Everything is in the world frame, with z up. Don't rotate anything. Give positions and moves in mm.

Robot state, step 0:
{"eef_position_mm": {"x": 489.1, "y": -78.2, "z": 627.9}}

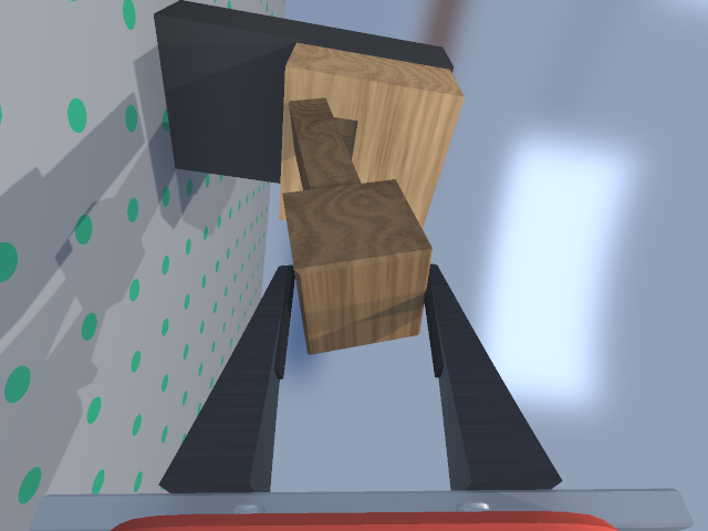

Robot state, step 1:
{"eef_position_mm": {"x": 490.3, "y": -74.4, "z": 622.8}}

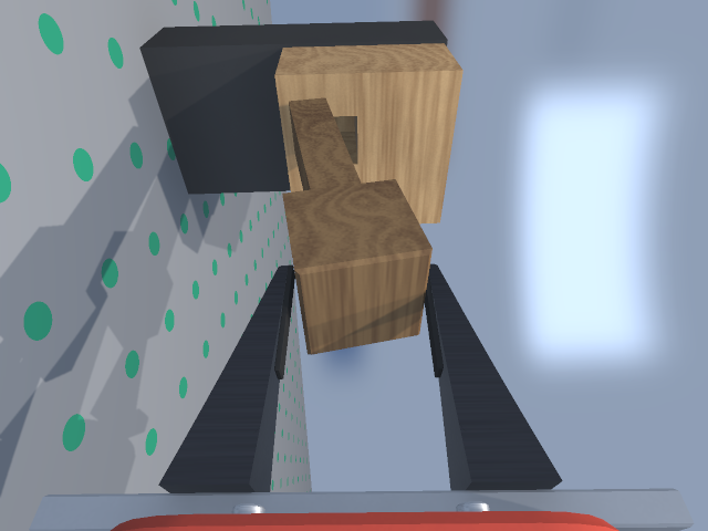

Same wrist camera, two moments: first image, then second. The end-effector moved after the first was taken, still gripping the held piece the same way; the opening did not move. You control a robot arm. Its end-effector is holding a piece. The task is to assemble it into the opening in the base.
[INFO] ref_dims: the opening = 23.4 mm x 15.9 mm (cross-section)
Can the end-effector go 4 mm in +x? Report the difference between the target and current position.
{"x": 4.0, "y": 0.0, "z": 0.0}
